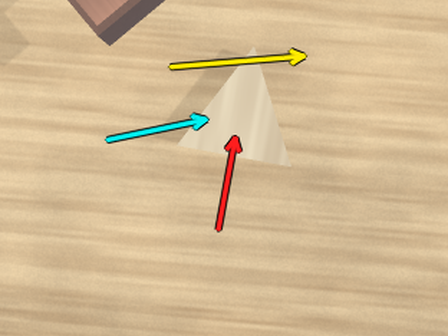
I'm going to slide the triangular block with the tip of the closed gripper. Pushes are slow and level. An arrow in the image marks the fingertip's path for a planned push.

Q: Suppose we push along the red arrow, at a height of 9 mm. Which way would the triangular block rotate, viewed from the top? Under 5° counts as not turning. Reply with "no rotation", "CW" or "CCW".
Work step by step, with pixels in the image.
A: The push goes from [218, 228] to [235, 138].
In the image, it goes mostly up.
The center of mass is at [238, 120].
The push's line passes through the center of mass.
Pushing up, through the center of mass, slides it with almost no turn.
Answer: no rotation
